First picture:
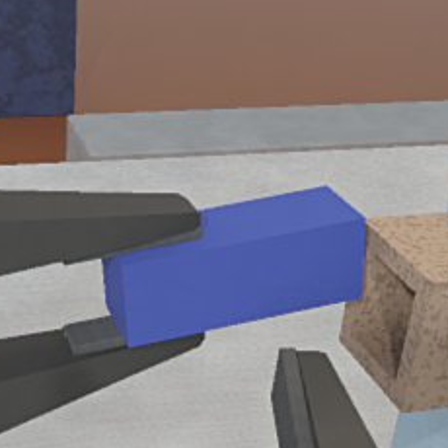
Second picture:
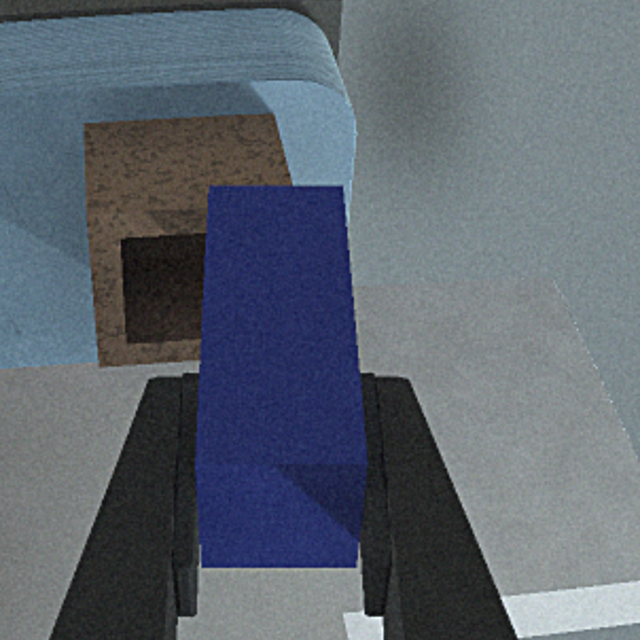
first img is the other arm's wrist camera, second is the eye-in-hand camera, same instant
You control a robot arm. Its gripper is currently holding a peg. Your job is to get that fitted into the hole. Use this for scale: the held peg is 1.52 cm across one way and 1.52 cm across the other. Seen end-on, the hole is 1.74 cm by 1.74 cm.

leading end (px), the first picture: (344, 241)
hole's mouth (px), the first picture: (381, 314)
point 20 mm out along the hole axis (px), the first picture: (273, 324)
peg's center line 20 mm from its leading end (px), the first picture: (236, 262)
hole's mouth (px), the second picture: (193, 288)
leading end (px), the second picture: (275, 237)
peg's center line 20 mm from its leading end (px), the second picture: (277, 354)
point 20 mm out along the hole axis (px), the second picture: (208, 403)
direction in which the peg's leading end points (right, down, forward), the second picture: [0.00, -0.73, 0.69]
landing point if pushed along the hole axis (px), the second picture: (270, 218)
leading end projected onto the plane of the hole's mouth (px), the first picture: (363, 239)
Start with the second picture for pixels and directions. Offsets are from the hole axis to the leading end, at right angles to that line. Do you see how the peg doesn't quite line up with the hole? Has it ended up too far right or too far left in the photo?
It's ended up too far right.
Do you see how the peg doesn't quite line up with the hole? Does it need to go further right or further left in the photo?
It needs to go further left.
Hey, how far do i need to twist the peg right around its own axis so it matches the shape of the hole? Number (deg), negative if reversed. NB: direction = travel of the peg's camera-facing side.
1.7
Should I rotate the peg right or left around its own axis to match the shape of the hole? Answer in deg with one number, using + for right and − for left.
1.7
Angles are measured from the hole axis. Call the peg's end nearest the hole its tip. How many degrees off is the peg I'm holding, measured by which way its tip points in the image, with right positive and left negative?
7.2°
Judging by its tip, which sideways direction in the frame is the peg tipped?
Right
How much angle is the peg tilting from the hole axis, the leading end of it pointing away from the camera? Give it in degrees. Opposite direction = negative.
1.2
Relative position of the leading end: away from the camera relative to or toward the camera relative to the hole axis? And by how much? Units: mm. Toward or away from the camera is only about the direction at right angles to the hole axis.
8.8 mm toward
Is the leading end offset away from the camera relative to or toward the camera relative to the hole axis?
toward
